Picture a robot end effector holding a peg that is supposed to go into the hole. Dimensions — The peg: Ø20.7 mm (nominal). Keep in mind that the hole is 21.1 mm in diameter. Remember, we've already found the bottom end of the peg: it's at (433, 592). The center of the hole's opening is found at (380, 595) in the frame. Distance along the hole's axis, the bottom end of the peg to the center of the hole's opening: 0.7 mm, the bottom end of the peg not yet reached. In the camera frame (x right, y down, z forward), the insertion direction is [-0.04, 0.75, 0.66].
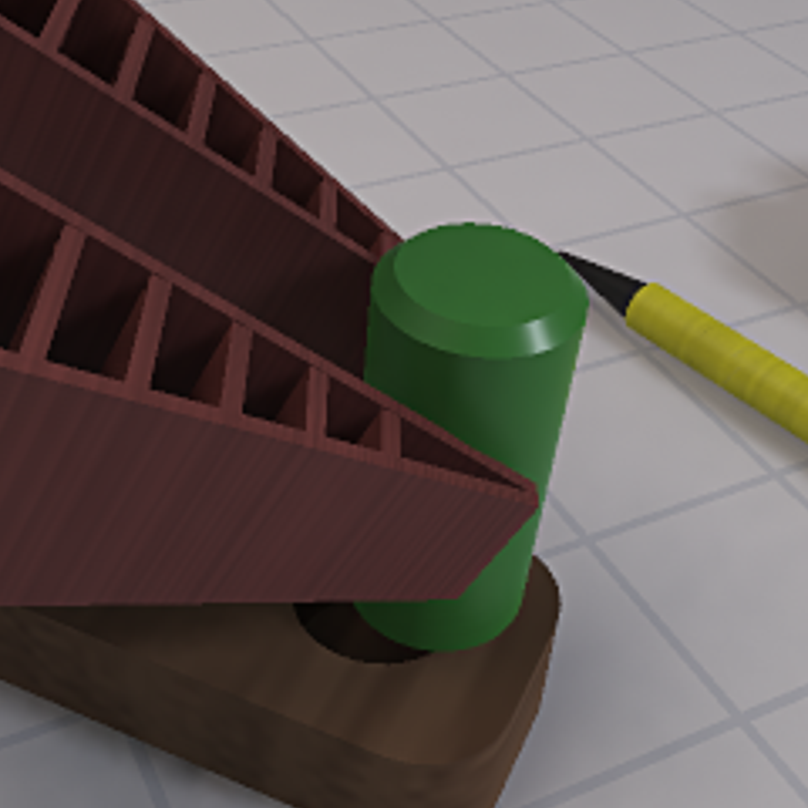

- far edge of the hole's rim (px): (387, 533)
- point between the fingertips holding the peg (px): (487, 463)
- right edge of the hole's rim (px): (468, 602)
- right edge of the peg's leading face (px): (503, 599)
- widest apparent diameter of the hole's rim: 176 px
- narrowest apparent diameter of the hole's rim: 130 px
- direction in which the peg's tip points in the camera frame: [-0.07, 0.72, 0.69]
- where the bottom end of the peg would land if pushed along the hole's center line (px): (433, 596)
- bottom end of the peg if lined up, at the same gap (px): (380, 591)
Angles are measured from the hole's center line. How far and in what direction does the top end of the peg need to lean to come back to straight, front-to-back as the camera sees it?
2° away from the camera
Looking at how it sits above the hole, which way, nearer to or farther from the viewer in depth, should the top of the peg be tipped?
Away from the viewer
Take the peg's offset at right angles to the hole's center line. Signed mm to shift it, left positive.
6.2 mm
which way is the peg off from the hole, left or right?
right
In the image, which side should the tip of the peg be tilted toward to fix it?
Right
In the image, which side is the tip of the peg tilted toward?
Left
